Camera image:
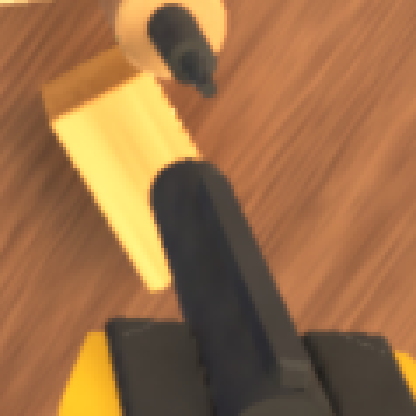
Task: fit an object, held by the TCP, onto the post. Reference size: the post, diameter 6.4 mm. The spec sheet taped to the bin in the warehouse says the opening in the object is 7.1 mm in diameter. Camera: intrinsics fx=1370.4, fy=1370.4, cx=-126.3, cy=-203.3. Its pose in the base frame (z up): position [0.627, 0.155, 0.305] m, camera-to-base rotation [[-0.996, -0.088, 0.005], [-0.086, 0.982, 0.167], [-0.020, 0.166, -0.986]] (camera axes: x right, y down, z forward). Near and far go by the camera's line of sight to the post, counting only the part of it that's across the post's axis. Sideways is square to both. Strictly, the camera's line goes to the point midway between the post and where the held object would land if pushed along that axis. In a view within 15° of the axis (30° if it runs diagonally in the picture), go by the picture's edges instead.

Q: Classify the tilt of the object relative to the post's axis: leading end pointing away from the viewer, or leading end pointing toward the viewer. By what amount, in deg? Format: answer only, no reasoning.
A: Away, 3.4 degrees
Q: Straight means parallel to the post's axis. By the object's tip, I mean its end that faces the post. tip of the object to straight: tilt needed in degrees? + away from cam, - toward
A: -3.4°
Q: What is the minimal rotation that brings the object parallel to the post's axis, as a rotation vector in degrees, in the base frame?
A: [-2, -3, 0]
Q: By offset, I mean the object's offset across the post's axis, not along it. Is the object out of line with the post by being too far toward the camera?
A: No
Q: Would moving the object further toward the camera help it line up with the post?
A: Yes
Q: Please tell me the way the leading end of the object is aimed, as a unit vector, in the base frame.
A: [-0.06, 0.03, -1.00]
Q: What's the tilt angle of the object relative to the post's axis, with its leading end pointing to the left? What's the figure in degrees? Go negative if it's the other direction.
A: -1.7
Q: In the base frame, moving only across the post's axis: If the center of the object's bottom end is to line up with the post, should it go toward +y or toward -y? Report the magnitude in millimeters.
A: -y, 12 mm
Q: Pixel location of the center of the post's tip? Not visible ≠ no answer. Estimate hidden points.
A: (208, 90)
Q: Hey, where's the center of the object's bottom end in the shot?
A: (189, 196)
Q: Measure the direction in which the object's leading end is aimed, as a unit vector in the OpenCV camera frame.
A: [0.07, -0.13, 0.99]
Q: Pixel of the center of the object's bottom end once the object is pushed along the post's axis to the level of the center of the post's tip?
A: (188, 194)
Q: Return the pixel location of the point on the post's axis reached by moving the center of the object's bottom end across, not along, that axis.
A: (209, 91)
